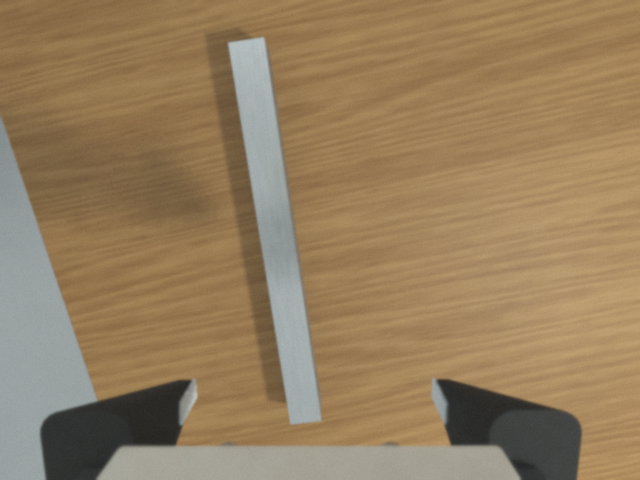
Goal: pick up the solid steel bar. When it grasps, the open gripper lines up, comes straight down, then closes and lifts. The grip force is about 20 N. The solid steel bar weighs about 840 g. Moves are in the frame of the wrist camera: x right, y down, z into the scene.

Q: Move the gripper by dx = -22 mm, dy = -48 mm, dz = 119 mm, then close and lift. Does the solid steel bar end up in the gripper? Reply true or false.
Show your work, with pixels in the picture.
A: Open fingertips: (217, 241) and (345, 240)
Their height above the table: 11 mm
Way in: clear.
The fingers overlap it by 13 mm from their tips.
Width at the pads: 20 mm
Once gripped, the pads press on it about 5° from head-on.
Weight: about 840 g
Center of mass: (280, 242), 1 mm horizontally from the middle of where it's gripped
The pads can hold that.
Answer: true
